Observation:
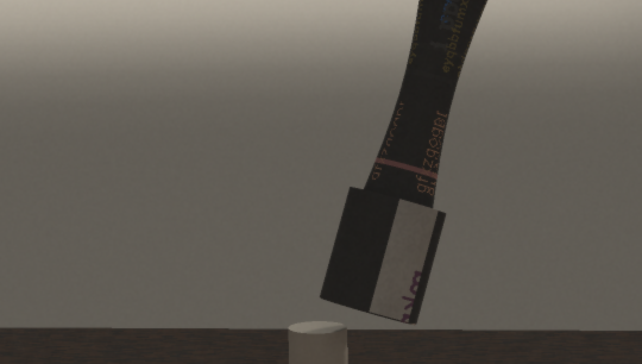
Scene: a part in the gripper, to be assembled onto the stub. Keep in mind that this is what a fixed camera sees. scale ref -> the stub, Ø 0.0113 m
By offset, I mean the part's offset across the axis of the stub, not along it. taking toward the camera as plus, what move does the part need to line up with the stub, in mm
-3 mm

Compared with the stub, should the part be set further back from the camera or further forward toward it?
Further back

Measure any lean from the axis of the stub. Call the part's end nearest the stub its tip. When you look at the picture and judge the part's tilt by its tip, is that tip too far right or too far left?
The tip is too far left.

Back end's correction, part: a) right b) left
b

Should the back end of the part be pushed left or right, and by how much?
Left, 17°

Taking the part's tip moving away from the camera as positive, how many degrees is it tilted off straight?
-10°

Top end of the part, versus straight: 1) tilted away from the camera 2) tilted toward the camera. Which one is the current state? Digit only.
1

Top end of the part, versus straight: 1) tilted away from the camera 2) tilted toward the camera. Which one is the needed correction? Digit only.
2

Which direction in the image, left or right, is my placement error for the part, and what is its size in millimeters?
Right, 10 mm

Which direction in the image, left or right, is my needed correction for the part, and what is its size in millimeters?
Left, 10 mm
